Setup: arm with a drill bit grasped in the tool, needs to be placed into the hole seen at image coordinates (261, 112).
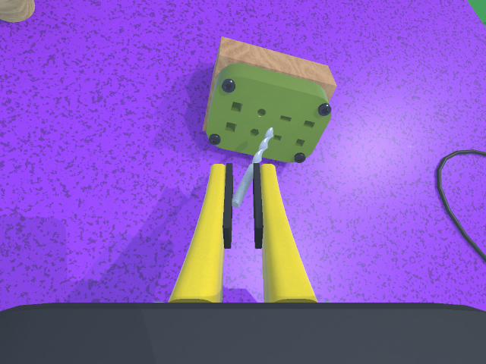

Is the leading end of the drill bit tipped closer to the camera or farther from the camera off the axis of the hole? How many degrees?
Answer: Farther, 3°
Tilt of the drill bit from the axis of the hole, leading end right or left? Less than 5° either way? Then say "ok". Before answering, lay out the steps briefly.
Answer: Leading end at [271, 130]
30 mm back along its center line: [251, 170]
If it were straight, that would be at [276, 173]
The difference has a component of 24.1 px left
At about 2.49 px/mm, that's 24.1 / 2.49 = 9.7 mm
Its tail end leans asin(9.7 / 30) = 19° that way, so its leading end points right
Answer: Right
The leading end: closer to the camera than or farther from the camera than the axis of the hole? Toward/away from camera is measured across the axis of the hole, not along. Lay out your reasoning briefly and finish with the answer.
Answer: Leading end at [271, 130], hole at [261, 112]
Gap along the axis ≈ 10.4 mm
Pushed straight in, it lands at [270, 118]
Its miss has a component of 6.4 px farther from the camera
Scale that way ≈ 1.75 px/mm
Offset = 6.4 / 1.75 = 3.7 mm
Answer: Farther
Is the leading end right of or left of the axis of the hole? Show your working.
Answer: Leading end at [271, 130], hole at [261, 112]
Gap along the axis ≈ 10.4 mm
Pushed straight in, it lands at [270, 118]
Its miss has a component of 8.2 px right
Scale that way ≈ 2.06 px/mm
Offset = 8.2 / 2.06 = 4.0 mm
Answer: Right
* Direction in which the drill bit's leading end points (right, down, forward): [0.33, -0.65, 0.69]
